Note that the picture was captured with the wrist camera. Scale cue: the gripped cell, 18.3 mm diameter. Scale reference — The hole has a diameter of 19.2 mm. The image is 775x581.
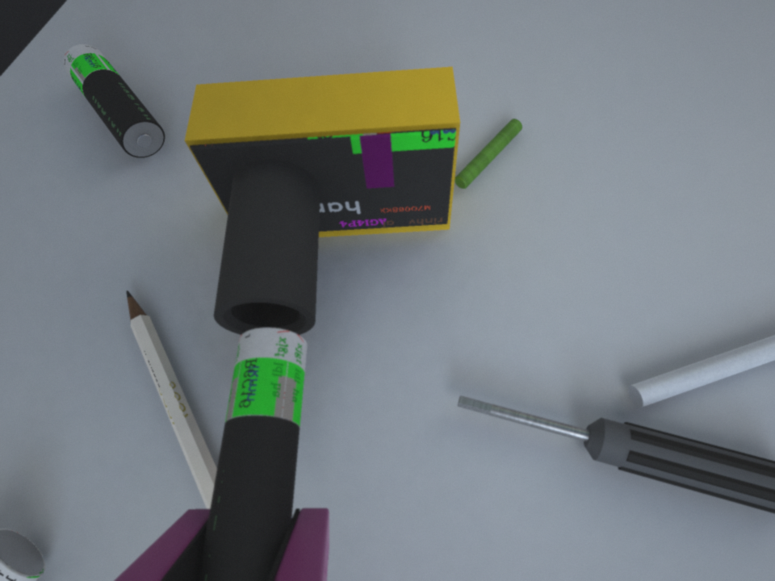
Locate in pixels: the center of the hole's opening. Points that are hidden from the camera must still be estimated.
(265, 320)
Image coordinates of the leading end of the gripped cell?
(273, 342)
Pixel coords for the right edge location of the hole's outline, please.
(299, 322)
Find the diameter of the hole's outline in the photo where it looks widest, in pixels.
69 px
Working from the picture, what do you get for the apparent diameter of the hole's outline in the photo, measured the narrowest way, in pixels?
27 px
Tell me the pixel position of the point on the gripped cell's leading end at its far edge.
(272, 355)
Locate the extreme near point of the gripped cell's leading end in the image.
(275, 327)
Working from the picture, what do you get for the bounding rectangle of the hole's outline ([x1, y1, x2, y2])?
[230, 305, 299, 333]
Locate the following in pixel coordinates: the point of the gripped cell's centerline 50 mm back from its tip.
(247, 546)
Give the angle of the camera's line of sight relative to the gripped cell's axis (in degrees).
65°
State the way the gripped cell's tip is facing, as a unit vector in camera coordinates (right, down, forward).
[-0.01, -0.85, 0.53]
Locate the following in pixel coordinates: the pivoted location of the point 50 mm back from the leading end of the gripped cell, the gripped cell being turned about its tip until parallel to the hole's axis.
(257, 547)
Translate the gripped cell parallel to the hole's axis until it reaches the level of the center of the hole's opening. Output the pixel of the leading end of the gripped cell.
(275, 317)
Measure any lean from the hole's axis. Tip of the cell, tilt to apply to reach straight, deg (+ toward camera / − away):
4°
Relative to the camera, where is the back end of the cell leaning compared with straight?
Toward the camera
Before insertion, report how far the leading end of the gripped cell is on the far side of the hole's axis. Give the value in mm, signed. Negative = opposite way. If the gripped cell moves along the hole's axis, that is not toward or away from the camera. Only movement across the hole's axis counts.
-3
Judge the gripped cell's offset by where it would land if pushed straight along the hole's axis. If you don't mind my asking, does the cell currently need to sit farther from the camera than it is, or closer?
farther
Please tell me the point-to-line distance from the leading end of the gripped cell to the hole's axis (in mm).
4 mm
